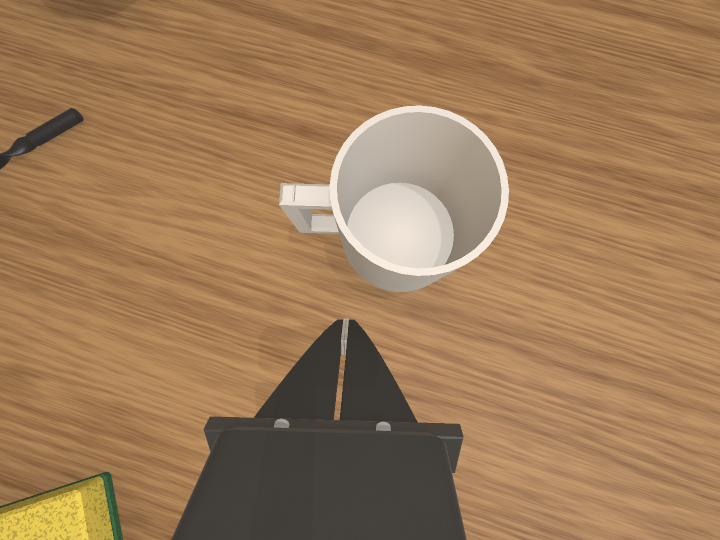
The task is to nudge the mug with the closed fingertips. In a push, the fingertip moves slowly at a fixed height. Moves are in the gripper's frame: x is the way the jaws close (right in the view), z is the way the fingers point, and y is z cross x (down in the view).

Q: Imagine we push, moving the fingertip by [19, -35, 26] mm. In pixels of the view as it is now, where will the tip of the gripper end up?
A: [381, 247]

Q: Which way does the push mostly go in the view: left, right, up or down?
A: up

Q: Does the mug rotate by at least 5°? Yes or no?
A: No
